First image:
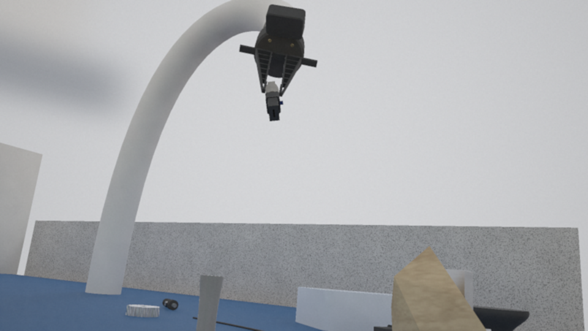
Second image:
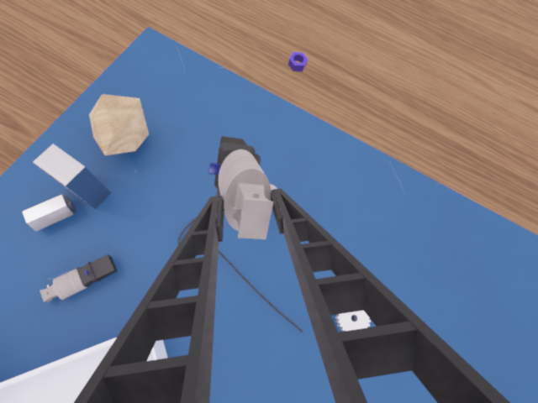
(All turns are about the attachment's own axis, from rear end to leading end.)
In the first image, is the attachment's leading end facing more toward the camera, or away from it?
Toward

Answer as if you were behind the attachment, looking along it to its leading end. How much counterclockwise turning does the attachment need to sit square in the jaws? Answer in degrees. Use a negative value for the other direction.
+16

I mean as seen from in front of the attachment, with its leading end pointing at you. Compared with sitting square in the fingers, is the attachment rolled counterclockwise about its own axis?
Yes

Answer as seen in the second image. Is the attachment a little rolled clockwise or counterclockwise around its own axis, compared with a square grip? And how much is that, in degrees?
16 degrees clockwise

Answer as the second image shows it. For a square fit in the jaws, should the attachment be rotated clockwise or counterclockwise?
Counterclockwise
